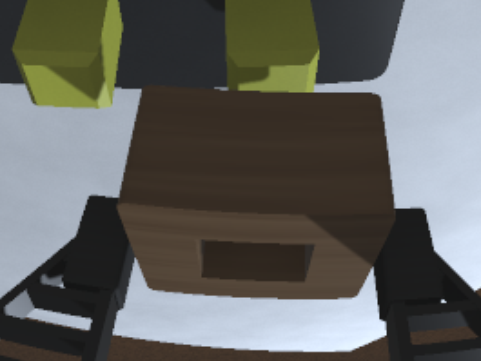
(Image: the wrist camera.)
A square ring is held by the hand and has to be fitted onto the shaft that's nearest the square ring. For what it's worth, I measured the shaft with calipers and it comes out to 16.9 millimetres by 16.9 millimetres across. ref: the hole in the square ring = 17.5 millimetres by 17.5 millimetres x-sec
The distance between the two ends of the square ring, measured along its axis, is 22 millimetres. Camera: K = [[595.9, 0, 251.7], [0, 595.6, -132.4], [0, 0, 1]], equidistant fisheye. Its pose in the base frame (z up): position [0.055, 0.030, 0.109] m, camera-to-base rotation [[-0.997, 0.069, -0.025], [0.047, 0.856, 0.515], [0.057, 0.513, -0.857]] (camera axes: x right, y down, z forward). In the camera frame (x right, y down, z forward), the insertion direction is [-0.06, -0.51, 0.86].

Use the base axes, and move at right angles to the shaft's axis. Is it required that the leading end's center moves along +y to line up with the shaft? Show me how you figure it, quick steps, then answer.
Move right ≈ 3.6 mm, along [-1.00, -0.02, 0.00]
Move to the far side ≈ -3.5 mm, along [-0.02, 1.00, 0.00]
y: 3.6 × -0.02 + -3.5 × 1.0 = -3.6 mm
So: no

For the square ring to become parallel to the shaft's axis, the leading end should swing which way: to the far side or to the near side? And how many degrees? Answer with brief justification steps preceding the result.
If it were straight, the square ring would be seen about 58° from end-on
It's seen about 58° from end-on
Its rear end leans 58 - 58 = 0°
So: 0 deg

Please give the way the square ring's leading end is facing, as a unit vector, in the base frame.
[-0.10, 0.01, -0.99]

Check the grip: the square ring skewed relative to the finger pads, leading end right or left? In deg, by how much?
0 deg

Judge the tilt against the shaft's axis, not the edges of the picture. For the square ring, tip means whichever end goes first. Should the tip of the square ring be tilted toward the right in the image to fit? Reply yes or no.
no

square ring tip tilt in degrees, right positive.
6

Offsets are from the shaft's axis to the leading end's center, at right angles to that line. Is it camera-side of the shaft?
No.

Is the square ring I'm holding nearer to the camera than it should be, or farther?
It's farther than it should be.

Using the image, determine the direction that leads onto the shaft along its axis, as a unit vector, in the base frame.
[0.00, 0.00, -1.00]

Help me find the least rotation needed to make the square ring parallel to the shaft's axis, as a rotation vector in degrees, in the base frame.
[-1, -6, 0]

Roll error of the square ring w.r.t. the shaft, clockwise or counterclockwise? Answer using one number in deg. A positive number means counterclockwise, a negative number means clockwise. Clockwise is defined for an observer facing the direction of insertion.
0
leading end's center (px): (259, 153)
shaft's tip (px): (272, 87)
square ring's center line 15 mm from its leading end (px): (255, 226)
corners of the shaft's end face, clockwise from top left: (238, 67), (309, 64), (303, 105), (238, 108)
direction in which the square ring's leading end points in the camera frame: [0.04, -0.51, 0.86]

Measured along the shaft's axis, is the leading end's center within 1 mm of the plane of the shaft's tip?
no
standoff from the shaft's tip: 12.4 mm
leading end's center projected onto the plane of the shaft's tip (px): (254, 100)
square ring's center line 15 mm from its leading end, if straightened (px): (264, 226)
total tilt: 6 deg
